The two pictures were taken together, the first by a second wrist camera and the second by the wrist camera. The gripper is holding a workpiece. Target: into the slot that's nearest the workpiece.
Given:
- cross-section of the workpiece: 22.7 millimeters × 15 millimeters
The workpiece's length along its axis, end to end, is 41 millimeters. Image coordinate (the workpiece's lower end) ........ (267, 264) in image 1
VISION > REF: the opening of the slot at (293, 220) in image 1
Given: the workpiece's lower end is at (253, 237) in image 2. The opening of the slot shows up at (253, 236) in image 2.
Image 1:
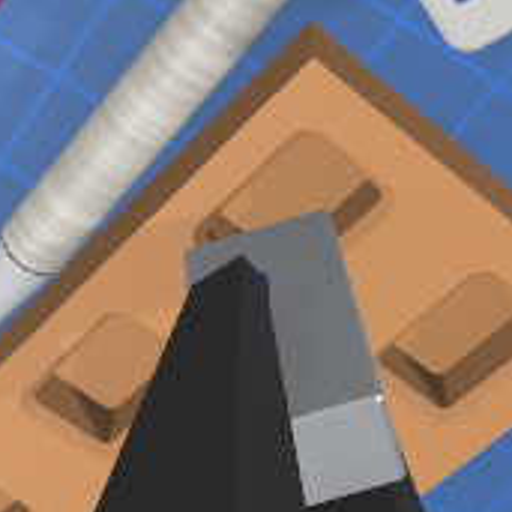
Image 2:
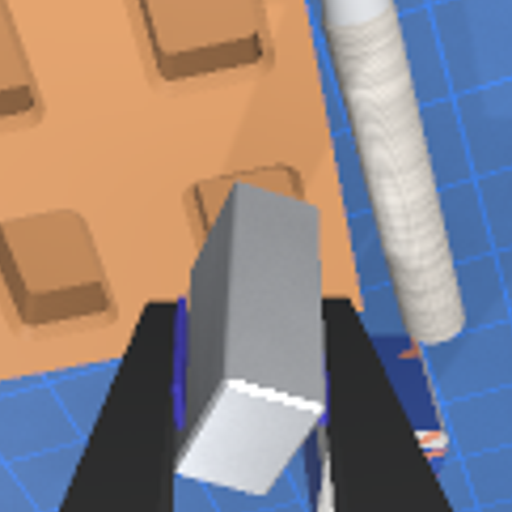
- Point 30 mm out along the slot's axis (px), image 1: (295, 343)
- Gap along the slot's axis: 7 mm
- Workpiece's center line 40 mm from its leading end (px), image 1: (306, 460)
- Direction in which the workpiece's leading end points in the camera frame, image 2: [0.05, -0.60, 0.80]
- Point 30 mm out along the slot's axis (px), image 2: (268, 361)
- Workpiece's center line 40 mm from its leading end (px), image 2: (245, 439)
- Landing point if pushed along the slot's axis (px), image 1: (267, 240)
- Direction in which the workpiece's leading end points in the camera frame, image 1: [-0.11, -0.48, 0.87]
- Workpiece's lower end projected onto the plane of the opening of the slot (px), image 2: (250, 212)
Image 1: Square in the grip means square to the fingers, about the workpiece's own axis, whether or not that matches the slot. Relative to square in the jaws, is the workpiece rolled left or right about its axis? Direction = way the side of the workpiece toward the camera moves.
Right
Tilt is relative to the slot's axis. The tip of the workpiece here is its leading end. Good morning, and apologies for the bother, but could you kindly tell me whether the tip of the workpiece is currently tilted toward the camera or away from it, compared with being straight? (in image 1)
Toward
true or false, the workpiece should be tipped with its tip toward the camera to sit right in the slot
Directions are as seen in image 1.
false
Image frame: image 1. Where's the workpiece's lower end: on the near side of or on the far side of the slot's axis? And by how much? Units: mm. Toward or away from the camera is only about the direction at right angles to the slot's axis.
Far side, 4 mm
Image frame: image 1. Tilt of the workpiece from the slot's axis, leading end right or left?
Left
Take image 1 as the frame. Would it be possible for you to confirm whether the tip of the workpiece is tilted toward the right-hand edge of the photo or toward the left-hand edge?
It is tilted toward the left-hand edge.
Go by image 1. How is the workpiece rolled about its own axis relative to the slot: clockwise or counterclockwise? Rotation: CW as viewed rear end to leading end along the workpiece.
Clockwise
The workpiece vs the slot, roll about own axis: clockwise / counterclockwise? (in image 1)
Clockwise
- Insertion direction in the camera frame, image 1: [0.02, -0.46, 0.89]
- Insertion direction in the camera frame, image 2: [-0.05, -0.54, 0.84]
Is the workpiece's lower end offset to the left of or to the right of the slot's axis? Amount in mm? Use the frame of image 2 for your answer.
0 mm
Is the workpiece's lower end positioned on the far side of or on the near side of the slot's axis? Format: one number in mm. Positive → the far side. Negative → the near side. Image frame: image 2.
-5
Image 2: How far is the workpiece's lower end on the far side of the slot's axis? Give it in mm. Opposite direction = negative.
-5
